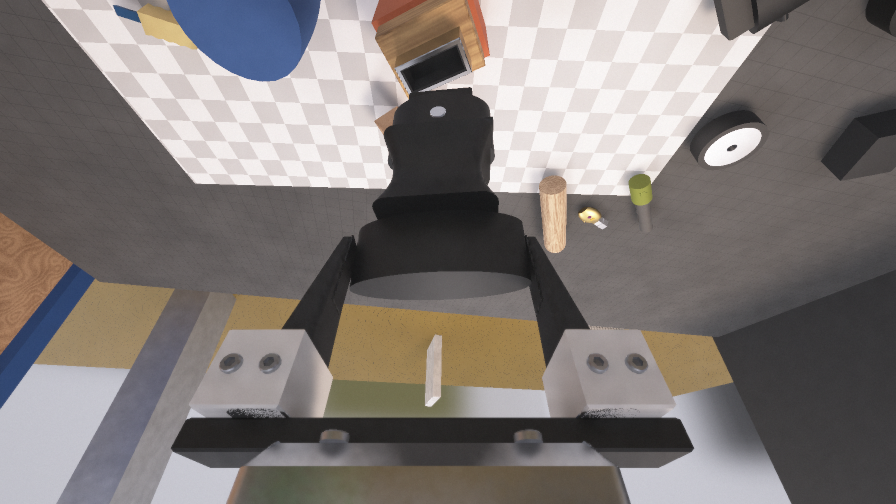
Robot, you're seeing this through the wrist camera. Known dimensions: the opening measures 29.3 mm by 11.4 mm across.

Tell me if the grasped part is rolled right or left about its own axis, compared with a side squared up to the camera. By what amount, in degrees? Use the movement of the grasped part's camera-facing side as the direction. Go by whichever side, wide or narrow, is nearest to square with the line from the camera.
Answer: 7 degrees left
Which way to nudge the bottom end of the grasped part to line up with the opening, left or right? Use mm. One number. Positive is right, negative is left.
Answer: -4.7
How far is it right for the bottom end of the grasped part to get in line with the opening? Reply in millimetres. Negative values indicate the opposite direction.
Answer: -4.7
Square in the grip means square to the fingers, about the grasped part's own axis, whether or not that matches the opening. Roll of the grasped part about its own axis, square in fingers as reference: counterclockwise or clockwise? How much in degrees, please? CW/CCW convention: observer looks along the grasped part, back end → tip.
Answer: 6 degrees counterclockwise
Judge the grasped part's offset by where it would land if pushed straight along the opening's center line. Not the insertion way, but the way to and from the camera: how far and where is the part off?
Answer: 3.3 mm too far from the camera
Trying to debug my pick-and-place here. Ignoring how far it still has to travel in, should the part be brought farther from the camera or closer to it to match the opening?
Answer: Closer
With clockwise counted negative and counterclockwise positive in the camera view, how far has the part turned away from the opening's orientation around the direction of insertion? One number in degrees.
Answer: -18°
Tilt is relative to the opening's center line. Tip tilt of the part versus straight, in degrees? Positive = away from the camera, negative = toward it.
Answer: -3°
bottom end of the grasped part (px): (441, 100)
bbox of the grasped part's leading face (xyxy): [411, 87, 471, 112]
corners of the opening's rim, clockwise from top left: (402, 71), (456, 46), (464, 69), (413, 92)
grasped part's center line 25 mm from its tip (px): (441, 135)
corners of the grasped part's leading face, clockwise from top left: (411, 92), (470, 87), (471, 107), (415, 112)
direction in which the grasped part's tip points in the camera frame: [0.00, -0.85, 0.52]
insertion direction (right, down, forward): [0.01, -0.82, 0.57]
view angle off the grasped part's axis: 33 degrees
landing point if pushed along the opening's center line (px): (442, 78)
